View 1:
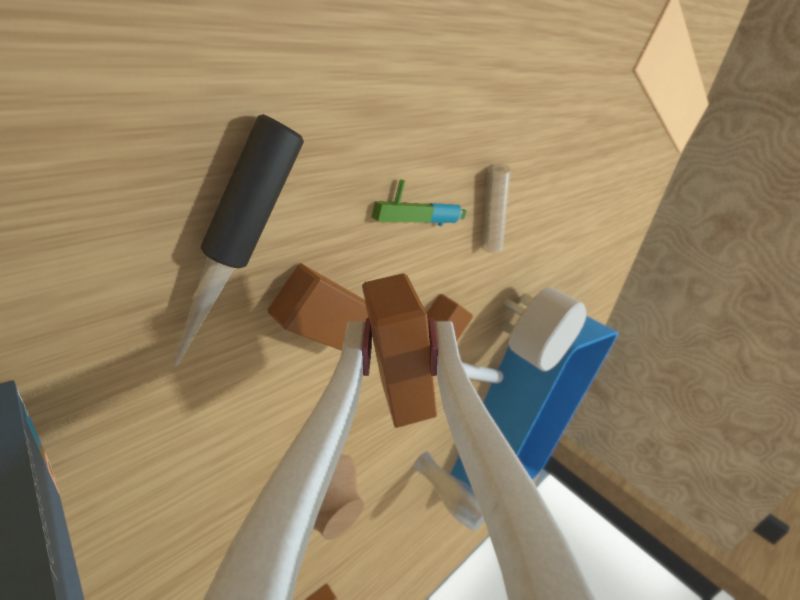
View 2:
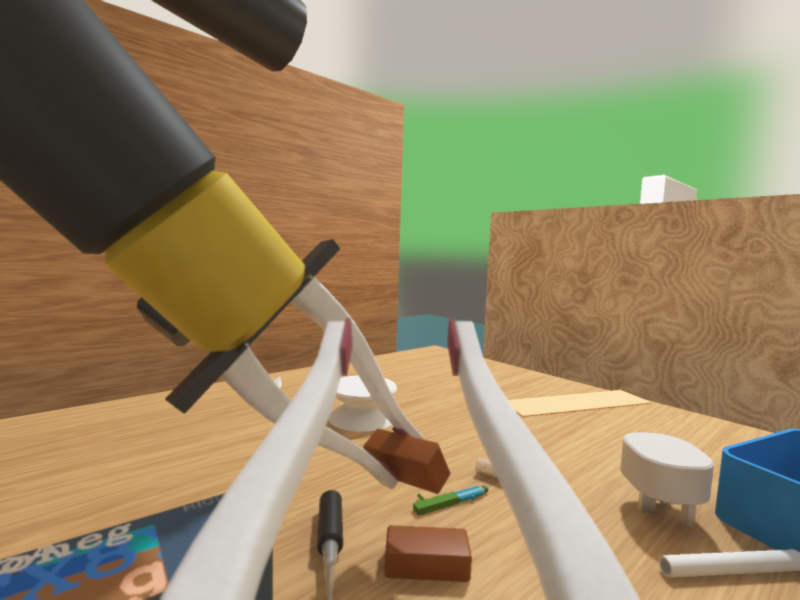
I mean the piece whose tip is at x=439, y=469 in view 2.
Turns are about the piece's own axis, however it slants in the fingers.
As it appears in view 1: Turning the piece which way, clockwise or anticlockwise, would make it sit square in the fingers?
Clockwise
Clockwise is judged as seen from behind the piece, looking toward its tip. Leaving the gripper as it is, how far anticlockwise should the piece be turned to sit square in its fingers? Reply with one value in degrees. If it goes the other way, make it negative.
-14
